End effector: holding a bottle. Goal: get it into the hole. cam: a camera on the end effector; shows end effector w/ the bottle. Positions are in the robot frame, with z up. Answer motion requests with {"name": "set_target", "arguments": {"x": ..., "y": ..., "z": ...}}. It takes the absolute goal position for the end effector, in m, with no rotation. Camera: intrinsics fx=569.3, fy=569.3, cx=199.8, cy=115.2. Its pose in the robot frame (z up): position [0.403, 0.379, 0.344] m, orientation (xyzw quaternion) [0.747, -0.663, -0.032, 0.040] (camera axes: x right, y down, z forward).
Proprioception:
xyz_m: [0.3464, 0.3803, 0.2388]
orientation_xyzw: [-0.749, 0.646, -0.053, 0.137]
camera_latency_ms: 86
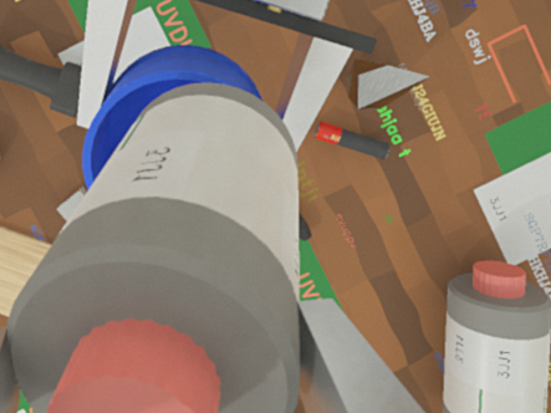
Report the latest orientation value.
[-0.749, 0.646, -0.053, 0.137]
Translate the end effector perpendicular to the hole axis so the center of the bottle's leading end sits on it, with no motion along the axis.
{"name": "set_target", "arguments": {"x": 0.3379, "y": 0.3906, "z": 0.2373}}
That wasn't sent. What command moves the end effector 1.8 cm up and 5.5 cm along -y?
{"name": "set_target", "arguments": {"x": 0.3464, "y": 0.3253, "z": 0.2568}}
